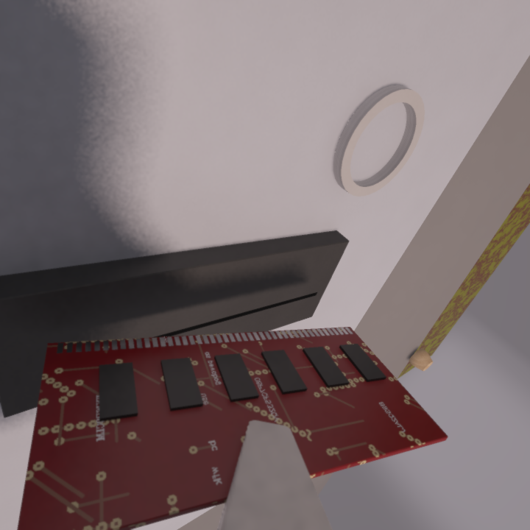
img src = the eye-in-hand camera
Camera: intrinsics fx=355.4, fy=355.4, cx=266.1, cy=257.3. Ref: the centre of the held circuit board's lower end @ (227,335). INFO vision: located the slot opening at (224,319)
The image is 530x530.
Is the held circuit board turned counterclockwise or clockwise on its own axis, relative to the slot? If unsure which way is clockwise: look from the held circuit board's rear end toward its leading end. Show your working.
Across its leading end, its midline runs from (58,344) to (343,328)
Matched to the slot, that would run from (59,352) to (346,322)
So it's rolled about 3° clockwise
Final answer: Clockwise

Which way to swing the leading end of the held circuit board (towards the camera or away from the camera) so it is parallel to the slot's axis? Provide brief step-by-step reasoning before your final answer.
If it were straight, the held circuit board would be seen about 60° from end-on
It's seen about 45° from end-on
Its rear end leans 60 - 45 = 15° towards the camera, so its leading end points away from the camera
Final answer: Towards

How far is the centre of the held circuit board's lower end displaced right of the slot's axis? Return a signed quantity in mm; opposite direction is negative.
-1.9

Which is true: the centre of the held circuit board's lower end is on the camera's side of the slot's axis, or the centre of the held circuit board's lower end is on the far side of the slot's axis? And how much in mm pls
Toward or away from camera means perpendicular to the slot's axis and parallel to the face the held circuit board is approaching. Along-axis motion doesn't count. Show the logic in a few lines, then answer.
Leading end at (227,335), slot at (224,319)
Gap along the axis ≈ 14.4 mm
Pushed straight in, it lands at (206,302)
Its miss has a component of 23.6 px towards the camera
Scale that way ≈ 1.66 px/mm
Offset = 23.6 / 1.66 = 14.2 mm
Final answer: 14.2 mm to the camera's side

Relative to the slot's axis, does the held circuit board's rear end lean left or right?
Left

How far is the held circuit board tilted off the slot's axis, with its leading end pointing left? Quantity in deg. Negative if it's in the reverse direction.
-6
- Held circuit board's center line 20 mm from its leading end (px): (250,385)
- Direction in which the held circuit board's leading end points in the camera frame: [-0.38, -0.48, 0.79]
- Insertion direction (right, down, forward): [-0.54, -0.60, 0.59]
